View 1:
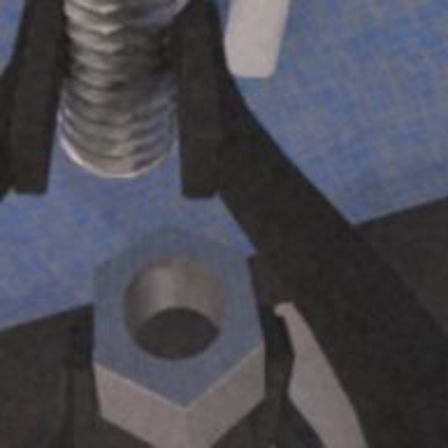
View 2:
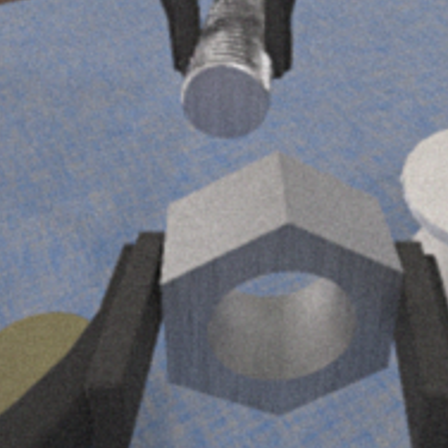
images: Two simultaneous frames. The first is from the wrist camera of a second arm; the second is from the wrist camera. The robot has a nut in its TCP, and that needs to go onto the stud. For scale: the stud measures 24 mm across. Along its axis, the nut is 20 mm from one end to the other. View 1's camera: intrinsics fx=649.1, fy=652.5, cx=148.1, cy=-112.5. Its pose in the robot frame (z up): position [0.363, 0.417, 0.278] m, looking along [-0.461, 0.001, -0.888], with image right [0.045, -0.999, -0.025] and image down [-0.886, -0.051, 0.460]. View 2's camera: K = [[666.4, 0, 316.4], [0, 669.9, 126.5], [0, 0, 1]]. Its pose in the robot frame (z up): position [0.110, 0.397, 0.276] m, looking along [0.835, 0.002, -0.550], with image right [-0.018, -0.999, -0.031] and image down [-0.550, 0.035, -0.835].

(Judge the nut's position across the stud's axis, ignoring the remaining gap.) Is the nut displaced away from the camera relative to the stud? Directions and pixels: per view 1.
Yes
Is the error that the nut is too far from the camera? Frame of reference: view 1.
Yes
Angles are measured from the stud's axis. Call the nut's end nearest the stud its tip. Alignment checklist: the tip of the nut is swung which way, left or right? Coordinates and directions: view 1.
left
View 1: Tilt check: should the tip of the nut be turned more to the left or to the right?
right
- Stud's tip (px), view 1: [117, 132]
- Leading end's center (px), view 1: [174, 304]
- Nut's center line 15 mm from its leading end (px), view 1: [177, 343]
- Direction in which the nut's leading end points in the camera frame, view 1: [-0.07, -0.91, -0.41]
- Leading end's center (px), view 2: [273, 248]
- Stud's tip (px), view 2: [225, 102]
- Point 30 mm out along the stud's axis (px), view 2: [211, 167]
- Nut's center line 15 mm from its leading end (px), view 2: [280, 305]
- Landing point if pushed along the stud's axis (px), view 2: [282, 108]
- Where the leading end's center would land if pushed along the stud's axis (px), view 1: [191, 127]
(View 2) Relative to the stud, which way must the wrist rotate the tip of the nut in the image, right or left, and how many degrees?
Right, 7 degrees
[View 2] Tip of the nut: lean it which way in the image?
Right
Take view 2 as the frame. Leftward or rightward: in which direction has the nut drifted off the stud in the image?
Rightward
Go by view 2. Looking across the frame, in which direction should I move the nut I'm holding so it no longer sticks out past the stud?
To the left.
